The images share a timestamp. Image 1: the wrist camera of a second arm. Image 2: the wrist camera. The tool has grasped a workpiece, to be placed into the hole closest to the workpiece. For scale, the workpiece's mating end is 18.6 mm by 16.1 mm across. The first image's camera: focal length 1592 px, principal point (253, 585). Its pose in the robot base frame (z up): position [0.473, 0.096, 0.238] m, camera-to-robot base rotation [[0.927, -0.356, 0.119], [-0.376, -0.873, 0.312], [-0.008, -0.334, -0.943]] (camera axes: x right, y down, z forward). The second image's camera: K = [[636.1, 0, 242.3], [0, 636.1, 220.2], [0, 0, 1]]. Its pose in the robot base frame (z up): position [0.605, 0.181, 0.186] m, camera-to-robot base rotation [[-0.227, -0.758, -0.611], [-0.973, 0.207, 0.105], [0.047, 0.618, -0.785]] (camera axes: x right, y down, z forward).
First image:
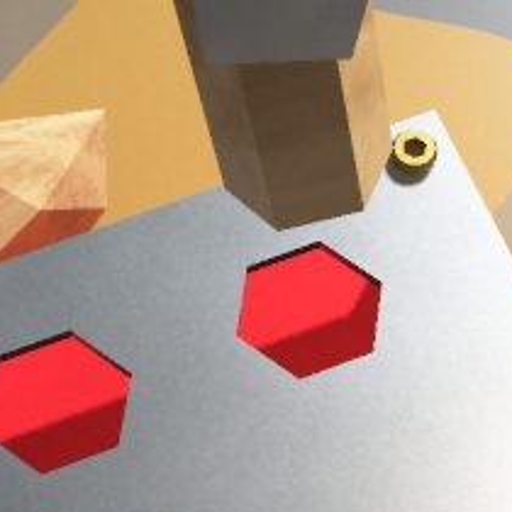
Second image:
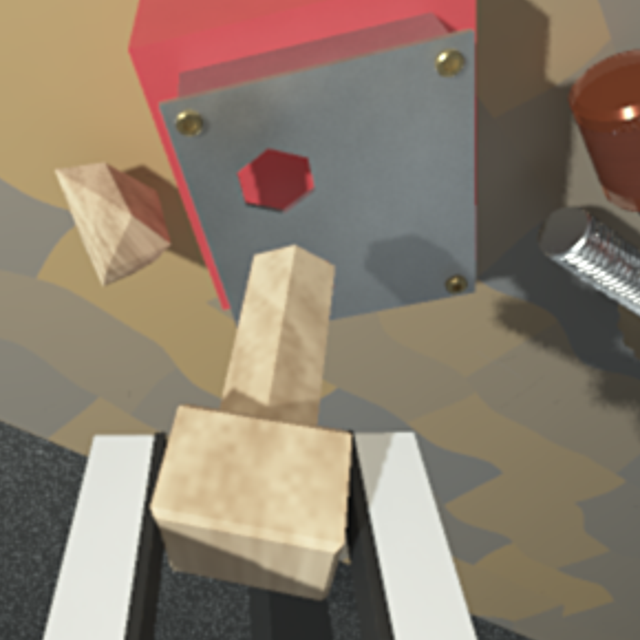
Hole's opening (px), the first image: (309, 308)
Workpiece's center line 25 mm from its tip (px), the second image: (275, 384)
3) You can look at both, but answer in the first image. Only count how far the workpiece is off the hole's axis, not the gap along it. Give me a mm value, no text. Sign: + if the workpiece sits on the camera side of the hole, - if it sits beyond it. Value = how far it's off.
1
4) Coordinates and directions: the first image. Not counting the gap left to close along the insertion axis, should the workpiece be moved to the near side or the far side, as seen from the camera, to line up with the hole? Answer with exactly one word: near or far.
far
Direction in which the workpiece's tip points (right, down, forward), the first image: [0.18, 0.51, 0.84]
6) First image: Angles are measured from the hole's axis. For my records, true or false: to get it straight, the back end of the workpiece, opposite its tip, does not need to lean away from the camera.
True
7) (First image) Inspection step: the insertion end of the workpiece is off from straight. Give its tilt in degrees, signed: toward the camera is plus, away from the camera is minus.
11.4°
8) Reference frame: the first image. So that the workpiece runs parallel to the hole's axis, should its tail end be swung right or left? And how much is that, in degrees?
10.8° right
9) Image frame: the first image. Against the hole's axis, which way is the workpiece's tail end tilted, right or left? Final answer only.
Left
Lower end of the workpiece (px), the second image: (293, 275)
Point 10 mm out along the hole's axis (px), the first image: (311, 267)
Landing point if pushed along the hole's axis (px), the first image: (302, 314)
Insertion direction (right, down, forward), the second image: [-0.05, -0.62, 0.78]
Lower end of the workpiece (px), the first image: (308, 168)
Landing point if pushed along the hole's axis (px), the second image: (279, 185)
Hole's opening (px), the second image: (276, 182)
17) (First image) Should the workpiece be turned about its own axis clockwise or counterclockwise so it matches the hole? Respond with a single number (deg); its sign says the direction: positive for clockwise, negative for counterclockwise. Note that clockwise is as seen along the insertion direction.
-12.8
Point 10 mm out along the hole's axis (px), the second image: (280, 207)
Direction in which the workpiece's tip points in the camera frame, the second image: [0.18, -0.71, 0.68]
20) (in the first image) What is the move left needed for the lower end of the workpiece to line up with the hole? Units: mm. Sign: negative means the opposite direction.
-1
